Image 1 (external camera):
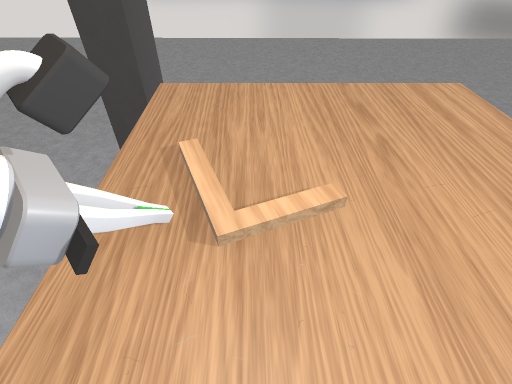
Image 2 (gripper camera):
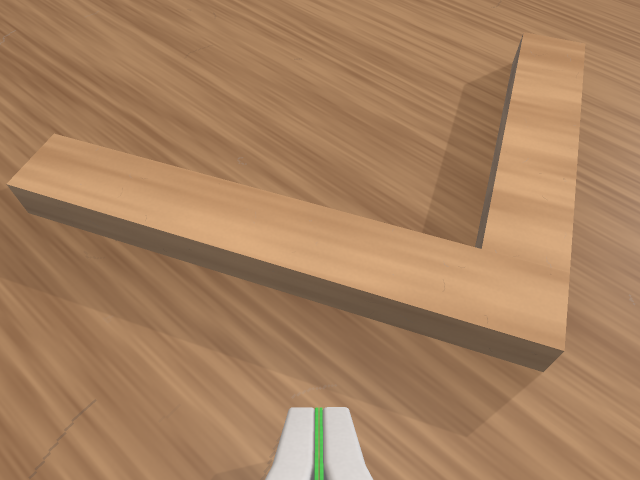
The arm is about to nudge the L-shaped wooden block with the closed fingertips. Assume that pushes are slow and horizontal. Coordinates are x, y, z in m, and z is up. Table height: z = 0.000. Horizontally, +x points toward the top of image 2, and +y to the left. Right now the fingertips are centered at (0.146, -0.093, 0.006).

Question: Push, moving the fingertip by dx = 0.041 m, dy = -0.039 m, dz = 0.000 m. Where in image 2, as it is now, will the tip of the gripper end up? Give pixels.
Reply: (471, 262)

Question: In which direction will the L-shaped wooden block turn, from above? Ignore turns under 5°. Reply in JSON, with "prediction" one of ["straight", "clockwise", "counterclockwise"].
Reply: {"prediction": "counterclockwise"}

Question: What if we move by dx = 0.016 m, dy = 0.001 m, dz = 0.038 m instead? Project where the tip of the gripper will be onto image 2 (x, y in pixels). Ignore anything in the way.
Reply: (310, 262)
